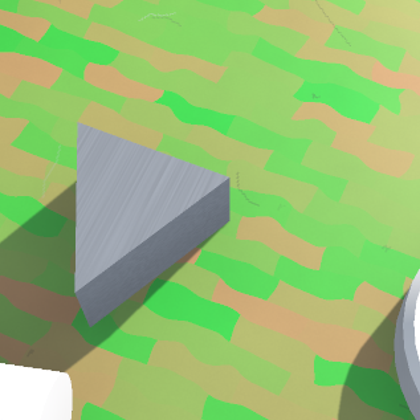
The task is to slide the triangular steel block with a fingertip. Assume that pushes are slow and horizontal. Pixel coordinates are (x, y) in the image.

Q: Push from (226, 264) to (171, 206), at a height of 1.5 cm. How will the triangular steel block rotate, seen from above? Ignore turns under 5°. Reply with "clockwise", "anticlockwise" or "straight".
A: anticlockwise
